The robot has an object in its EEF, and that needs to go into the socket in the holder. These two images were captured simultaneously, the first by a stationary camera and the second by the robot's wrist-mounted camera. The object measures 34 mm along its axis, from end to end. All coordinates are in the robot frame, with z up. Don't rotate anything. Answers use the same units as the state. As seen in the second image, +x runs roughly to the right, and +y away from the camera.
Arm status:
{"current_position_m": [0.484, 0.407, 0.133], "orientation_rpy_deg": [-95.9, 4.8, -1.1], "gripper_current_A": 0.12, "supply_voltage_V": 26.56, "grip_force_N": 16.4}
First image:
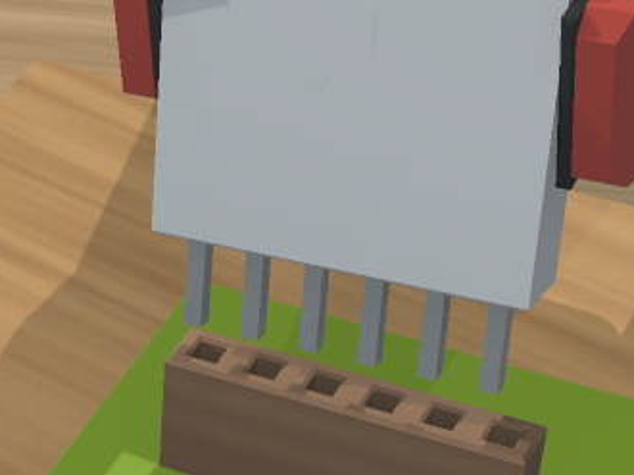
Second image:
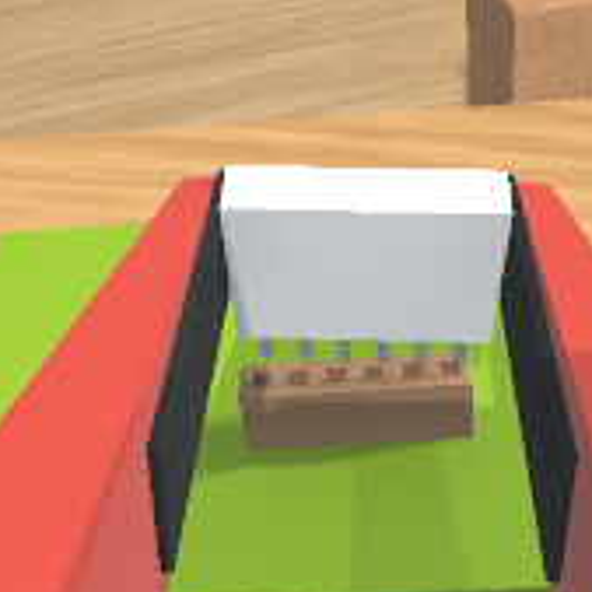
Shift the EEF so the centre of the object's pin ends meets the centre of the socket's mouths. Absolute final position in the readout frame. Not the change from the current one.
[0.483, 0.407, 0.130]
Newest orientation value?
[-95.9, 4.8, -1.1]
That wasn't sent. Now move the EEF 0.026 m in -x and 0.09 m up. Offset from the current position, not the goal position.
[-0.026, 0.000, 0.090]
